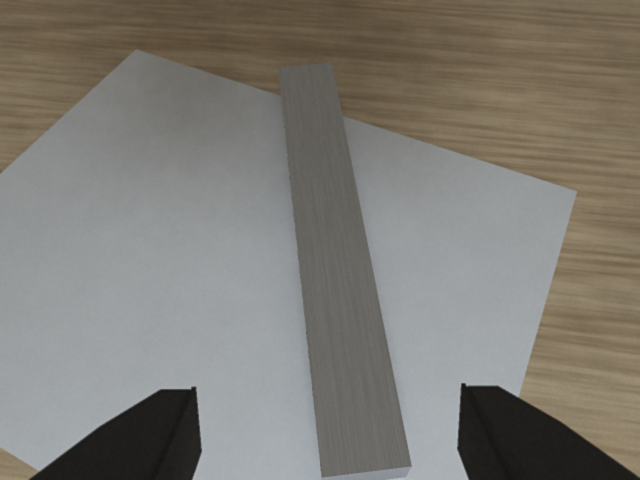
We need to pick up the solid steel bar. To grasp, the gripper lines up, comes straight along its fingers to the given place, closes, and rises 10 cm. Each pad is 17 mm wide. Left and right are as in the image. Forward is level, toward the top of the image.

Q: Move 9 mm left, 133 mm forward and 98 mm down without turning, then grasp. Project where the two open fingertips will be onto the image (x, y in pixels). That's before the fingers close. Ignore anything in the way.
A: (253, 215) and (366, 213)

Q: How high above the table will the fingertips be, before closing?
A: 13 mm

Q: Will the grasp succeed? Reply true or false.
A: true

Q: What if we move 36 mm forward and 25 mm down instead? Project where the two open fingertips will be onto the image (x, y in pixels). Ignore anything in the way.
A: (231, 322) and (425, 320)
